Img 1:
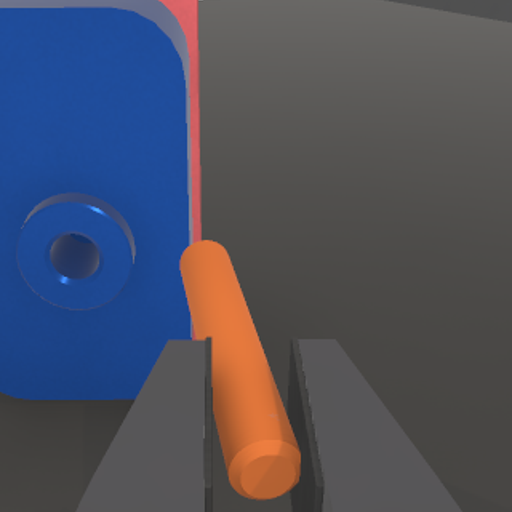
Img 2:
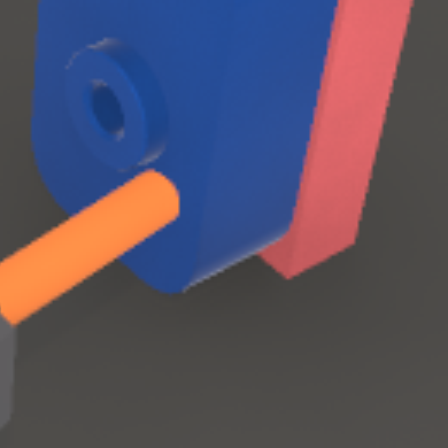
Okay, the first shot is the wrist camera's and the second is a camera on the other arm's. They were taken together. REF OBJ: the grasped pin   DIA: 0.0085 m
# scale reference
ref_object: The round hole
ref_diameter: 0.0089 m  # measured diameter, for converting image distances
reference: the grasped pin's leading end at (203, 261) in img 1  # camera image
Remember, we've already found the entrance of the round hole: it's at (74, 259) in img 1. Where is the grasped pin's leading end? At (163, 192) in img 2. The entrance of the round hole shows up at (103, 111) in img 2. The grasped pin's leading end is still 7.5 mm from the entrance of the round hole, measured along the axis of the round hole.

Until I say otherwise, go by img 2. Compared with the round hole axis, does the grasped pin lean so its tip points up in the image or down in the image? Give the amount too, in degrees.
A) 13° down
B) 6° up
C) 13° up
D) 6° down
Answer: B
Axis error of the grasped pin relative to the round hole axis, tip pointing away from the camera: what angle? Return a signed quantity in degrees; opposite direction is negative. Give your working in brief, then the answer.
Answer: If it were straight, the grasped pin would be seen about 57° from end-on
It's seen about 52° from end-on
Its tail end leans 57 - 52 = 5° towards the camera, so its tip points away from the camera
Answer: 5
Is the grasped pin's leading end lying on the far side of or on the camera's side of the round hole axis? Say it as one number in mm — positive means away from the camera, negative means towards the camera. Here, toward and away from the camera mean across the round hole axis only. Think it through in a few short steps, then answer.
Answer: Img 2: tip at (163, 192), round hole at (103, 111)
Img 1: tip at (203, 261), round hole at (74, 259)
Let g be the gap along the axis, d the offset away from img 2's camera, and s the offset downward in img 2
s ≈ 15.6 mm
In img 2 it looks -3.5 mm out along the axis: 0.84 g + 0.54 d - 0.02 s = -3.5
In img 1 it looks -7.4 mm out along the axis: 0.43 g + 0.85 d + 0.29 s = -7.4
Solving: g = 7.7 mm, d = -17.9 mm
Answer: -17.9
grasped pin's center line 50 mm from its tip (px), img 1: (255, 433)
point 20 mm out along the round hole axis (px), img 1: (56, 310)
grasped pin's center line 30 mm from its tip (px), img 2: (22, 283)
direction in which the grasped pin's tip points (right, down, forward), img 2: [0.69, -0.46, 0.56]
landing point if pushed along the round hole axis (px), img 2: (200, 175)
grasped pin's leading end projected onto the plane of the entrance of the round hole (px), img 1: (204, 243)
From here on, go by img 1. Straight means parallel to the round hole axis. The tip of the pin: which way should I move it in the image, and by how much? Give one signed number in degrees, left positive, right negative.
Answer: -7°
